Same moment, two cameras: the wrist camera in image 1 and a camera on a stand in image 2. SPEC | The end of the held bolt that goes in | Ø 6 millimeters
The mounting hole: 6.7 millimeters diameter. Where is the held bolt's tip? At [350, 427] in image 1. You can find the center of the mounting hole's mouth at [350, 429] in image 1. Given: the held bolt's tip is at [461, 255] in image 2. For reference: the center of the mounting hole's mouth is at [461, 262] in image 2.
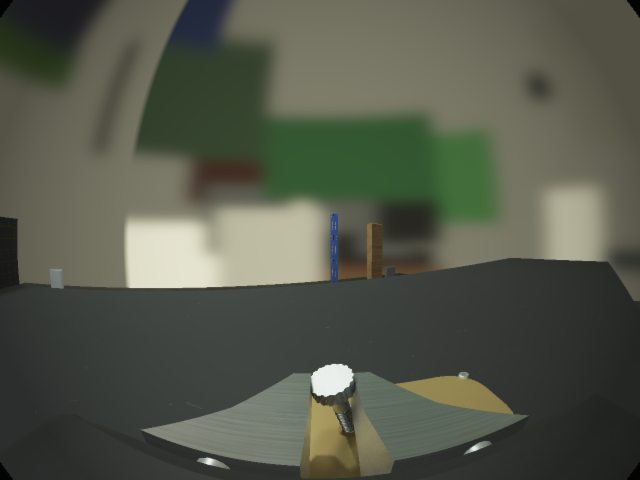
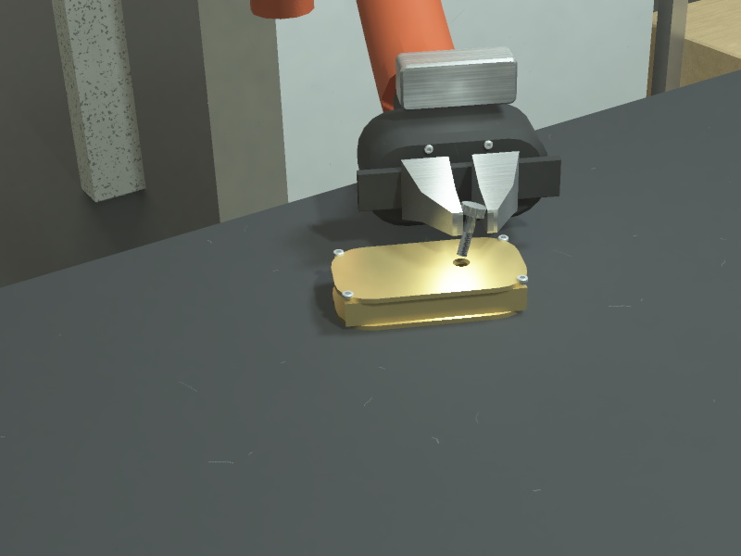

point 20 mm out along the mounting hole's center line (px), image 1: [353, 390]
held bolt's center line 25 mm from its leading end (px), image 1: [333, 386]
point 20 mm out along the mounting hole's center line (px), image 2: [461, 229]
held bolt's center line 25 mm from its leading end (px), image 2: [473, 211]
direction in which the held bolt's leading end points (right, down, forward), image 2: [-0.23, 0.93, 0.28]
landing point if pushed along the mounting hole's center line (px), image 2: [461, 260]
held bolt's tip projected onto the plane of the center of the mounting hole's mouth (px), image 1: [349, 433]
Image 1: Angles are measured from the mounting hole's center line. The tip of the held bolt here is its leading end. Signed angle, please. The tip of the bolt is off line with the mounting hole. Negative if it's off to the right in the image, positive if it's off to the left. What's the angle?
-14°
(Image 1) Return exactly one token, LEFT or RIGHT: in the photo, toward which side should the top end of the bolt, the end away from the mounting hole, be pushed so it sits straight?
RIGHT
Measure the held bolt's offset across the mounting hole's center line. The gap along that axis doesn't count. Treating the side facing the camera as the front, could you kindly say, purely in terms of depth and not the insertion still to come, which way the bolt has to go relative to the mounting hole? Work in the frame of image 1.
Toward the back
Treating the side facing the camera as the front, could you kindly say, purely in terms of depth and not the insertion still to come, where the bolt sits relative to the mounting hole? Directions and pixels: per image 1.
In front of it
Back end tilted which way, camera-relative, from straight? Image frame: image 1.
Toward the camera.
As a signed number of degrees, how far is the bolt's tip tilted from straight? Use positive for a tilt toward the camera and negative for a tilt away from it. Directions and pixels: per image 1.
-13°
